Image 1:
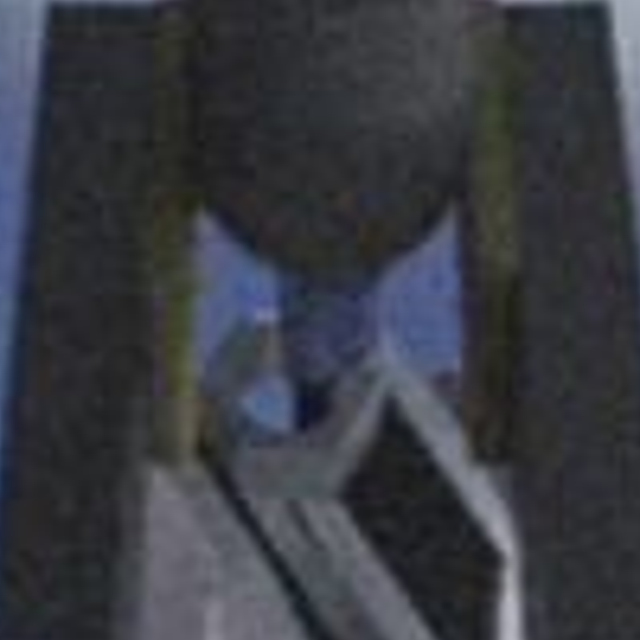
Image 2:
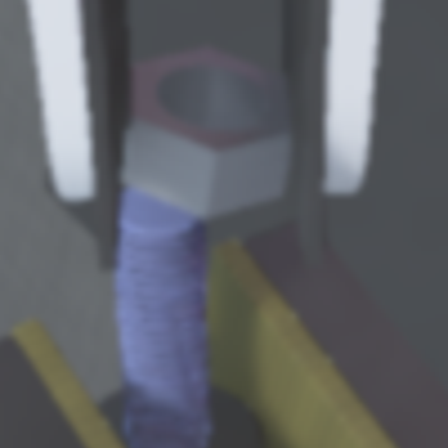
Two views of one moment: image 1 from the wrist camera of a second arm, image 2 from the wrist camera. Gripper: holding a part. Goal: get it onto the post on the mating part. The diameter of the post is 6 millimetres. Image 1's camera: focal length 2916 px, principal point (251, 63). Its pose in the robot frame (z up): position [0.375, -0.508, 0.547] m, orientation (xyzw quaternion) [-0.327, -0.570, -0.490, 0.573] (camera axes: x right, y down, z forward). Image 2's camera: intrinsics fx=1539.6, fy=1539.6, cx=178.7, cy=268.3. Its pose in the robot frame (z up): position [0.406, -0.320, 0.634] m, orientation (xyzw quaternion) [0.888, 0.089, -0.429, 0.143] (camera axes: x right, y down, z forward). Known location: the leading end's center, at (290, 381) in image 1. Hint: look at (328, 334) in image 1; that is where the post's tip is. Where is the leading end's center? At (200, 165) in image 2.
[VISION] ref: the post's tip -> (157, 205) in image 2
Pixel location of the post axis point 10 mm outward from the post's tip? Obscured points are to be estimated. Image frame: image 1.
(328, 407)

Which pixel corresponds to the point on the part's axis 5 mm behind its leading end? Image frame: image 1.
(282, 427)

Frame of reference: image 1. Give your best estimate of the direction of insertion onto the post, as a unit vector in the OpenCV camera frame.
[-0.02, -0.52, -0.85]

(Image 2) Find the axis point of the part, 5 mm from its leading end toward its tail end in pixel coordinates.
(211, 98)

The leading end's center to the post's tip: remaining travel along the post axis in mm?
3.0 mm

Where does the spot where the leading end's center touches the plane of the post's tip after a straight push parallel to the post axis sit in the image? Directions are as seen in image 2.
(201, 205)

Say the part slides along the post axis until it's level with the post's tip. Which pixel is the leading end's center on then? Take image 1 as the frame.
(289, 359)

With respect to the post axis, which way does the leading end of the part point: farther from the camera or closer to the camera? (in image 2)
farther

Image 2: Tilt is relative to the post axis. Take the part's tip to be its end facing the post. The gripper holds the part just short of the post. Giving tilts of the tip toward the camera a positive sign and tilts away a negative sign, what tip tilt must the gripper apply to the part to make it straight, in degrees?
+4°

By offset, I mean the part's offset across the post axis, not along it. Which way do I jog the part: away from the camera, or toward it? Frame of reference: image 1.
away

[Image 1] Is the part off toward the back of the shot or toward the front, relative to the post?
Toward the front
